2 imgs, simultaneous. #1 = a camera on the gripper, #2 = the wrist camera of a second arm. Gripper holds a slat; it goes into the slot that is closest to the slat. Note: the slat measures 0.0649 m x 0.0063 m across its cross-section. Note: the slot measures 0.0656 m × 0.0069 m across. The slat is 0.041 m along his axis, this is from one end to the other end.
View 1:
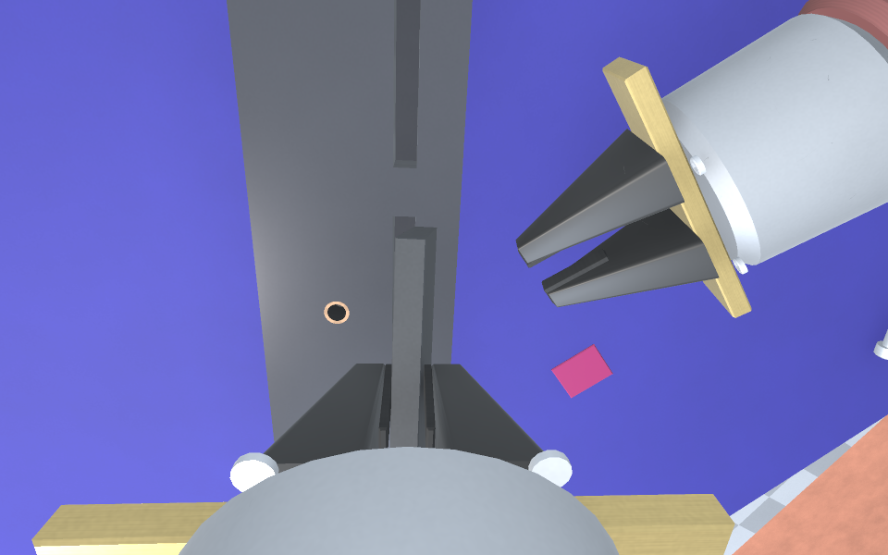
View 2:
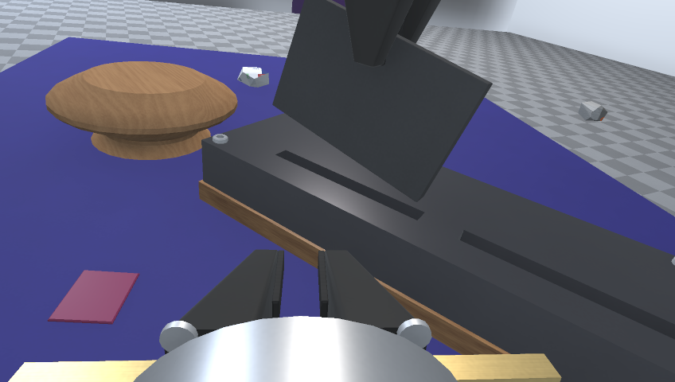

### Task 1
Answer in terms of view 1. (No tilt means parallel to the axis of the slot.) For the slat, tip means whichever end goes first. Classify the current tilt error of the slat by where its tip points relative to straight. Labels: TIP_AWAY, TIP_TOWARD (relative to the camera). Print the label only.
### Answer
TIP_AWAY
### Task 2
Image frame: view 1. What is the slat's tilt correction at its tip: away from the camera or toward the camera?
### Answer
The tip needs 12° toward the camera.
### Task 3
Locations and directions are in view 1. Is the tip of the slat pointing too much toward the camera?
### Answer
No
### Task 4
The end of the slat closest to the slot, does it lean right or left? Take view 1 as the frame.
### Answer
It leans right.
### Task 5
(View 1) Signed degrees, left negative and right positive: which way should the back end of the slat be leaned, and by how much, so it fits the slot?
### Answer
+6°
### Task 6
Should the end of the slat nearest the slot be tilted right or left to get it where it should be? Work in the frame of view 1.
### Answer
left
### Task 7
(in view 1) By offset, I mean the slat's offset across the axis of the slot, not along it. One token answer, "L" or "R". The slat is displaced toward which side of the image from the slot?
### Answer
R
